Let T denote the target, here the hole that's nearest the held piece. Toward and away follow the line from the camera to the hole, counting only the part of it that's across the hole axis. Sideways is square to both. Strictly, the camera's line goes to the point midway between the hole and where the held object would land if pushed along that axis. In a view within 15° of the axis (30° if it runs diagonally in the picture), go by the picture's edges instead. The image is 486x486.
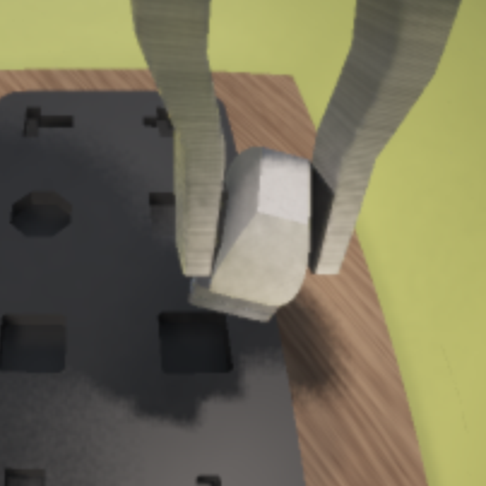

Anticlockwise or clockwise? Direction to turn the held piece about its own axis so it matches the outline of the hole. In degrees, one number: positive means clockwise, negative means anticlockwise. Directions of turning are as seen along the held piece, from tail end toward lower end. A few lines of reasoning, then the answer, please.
Across its lower end, its midline runs from (195, 269) to (269, 287)
Matched to the hole, that would run from (194, 277) to (269, 279)
So it's rolled about 13° clockwise
=> -13

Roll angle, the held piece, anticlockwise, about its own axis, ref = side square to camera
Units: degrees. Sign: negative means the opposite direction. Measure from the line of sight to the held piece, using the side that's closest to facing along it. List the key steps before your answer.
Across its lower end, its midline runs from (195, 269) to (269, 287)
Square to the camera, that would run from (199, 259) to (266, 298)
So it's rolled about 19° anticlockwise
=> 19

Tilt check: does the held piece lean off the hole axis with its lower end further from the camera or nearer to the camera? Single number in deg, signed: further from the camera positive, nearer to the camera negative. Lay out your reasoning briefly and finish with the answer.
Lower end at (233, 278)
30 mm back along its center line: (275, 201)
If it were straight, that would be at (262, 185)
The difference has a component of 9.8 px nearer to the camera
At about 3.67 px/mm, that's 9.8 / 3.67 = 2.7 mm
Its tail end leans asin(2.7 / 30) = 5° that way, so its lower end points further from the camera
=> 5

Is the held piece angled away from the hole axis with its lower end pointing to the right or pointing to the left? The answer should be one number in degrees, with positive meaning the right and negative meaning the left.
-6

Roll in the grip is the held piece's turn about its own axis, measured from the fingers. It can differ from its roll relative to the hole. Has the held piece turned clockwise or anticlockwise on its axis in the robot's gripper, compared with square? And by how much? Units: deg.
clockwise, 14°

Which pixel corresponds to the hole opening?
(195, 341)

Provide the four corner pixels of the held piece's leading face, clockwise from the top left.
(200, 237), (272, 255), (266, 322), (189, 304)

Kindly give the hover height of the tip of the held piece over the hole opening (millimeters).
32.3 mm

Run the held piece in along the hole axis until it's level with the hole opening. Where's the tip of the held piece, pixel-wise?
(209, 346)
